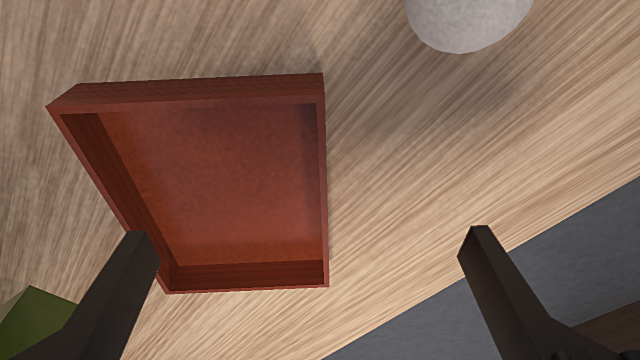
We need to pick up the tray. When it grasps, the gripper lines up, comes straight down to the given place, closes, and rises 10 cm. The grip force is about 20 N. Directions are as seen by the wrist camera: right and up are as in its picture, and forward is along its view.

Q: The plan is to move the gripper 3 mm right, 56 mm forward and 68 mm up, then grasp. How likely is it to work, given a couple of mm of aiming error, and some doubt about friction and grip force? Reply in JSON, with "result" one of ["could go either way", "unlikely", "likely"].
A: {"result": "unlikely"}

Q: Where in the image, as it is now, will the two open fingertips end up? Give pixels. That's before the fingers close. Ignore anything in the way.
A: (223, 76) and (415, 76)
